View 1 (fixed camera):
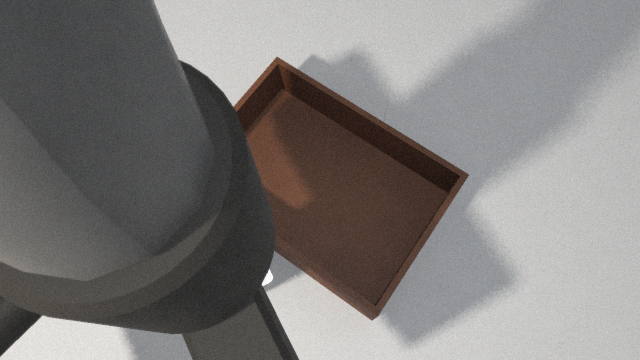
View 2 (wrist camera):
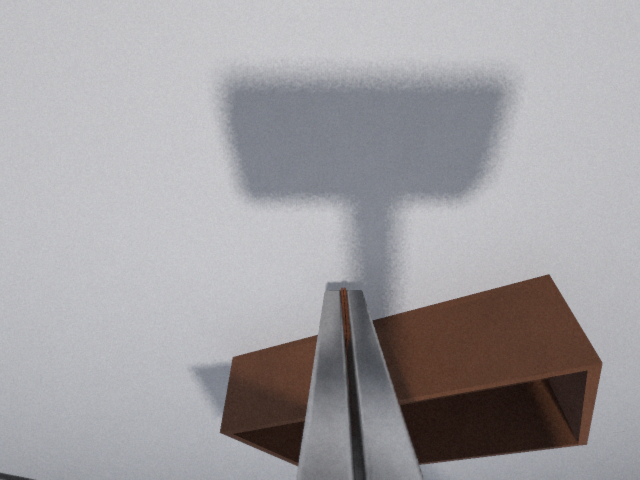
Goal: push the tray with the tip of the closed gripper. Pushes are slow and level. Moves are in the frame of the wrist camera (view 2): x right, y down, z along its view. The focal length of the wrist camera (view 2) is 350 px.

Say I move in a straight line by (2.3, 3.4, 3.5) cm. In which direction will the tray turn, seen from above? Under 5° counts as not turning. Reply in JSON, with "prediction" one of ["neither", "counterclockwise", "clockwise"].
{"prediction": "neither"}

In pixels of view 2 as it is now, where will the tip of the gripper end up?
(386, 358)

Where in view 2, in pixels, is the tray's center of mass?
(405, 388)

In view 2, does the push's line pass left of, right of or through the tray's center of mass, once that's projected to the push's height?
Through it

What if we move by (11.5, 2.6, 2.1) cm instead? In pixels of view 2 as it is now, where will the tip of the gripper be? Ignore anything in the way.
(602, 351)

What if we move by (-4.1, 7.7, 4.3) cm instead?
(255, 437)
